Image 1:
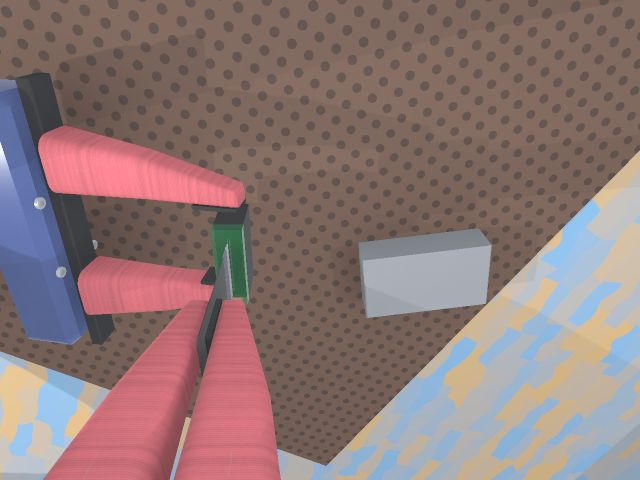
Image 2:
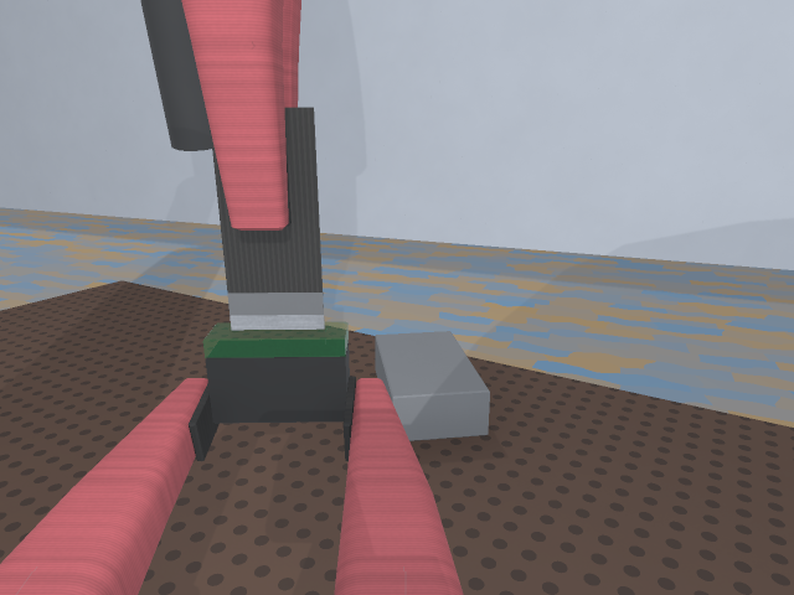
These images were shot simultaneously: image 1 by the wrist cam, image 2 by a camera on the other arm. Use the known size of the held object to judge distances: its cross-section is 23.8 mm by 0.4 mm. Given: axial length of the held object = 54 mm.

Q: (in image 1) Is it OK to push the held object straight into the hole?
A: Yes. It's lined up and straight, so guide it straight in.
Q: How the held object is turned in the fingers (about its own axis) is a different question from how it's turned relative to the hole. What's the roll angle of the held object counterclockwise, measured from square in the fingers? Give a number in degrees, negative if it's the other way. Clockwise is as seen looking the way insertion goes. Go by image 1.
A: 0.0
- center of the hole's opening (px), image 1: (229, 269)
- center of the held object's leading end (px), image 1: (229, 270)
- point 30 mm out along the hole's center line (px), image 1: (216, 319)
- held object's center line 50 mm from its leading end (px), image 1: (204, 363)
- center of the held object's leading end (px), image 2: (278, 329)
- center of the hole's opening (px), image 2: (278, 329)
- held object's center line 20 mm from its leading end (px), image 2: (272, 253)
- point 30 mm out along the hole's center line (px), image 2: (269, 214)
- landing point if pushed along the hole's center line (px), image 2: (278, 329)
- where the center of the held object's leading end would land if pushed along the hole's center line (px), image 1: (229, 269)
